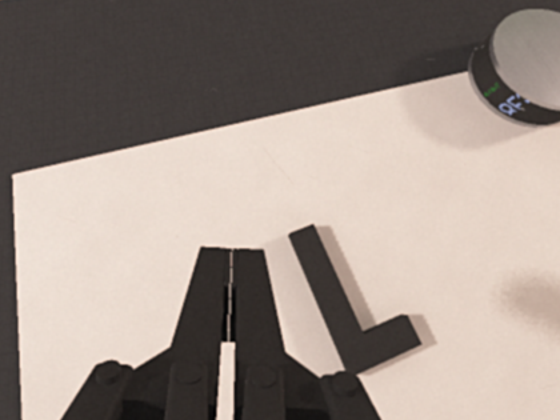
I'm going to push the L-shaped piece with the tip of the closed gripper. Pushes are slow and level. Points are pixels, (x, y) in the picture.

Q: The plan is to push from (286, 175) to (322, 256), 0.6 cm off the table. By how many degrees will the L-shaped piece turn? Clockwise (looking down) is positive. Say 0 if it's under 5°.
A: 0
